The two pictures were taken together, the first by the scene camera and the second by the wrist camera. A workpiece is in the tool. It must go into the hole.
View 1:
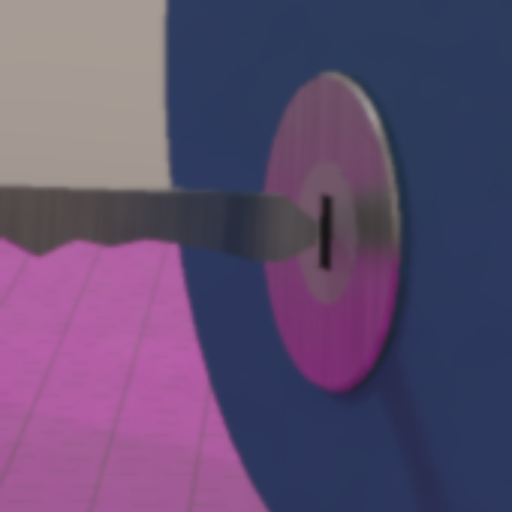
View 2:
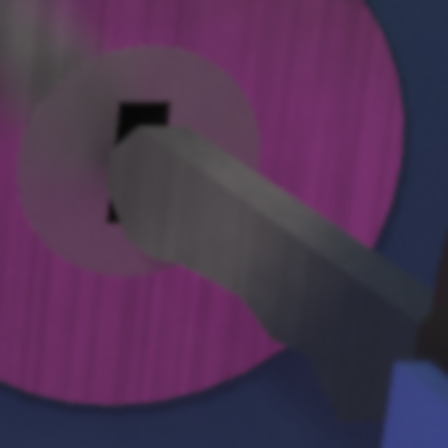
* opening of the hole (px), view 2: (138, 162)
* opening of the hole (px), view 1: (326, 232)
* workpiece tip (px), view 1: (311, 232)
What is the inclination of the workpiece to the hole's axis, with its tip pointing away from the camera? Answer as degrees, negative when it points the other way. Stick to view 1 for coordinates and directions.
0
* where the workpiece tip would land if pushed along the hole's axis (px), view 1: (322, 232)
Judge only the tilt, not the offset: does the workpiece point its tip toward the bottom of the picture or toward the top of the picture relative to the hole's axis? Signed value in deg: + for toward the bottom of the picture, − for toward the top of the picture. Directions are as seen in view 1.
2
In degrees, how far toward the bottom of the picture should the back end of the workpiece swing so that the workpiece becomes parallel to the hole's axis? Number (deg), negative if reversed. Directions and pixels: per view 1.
2
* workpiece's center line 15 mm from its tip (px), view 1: (143, 226)
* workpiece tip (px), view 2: (132, 170)
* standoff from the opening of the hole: 1.0 mm
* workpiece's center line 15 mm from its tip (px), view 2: (270, 274)
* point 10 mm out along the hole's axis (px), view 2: (223, 234)
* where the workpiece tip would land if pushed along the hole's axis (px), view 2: (123, 163)
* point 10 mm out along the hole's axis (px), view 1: (214, 232)
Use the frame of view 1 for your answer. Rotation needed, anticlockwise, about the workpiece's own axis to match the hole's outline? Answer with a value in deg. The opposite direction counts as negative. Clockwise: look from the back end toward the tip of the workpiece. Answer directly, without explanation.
1
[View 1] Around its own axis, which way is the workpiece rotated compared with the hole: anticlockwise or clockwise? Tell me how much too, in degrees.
1° clockwise
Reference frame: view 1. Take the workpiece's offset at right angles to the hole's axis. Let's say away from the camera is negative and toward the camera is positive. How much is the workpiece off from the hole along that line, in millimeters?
-0.7 mm
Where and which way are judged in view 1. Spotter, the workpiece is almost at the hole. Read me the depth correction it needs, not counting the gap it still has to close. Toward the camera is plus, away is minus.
+0.7 mm
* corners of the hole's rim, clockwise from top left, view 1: (321, 193), (333, 196), (331, 271), (318, 268)
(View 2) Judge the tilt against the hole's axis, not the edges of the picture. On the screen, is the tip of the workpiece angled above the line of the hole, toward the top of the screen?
No
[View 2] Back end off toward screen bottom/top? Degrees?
Toward screen top, 2°
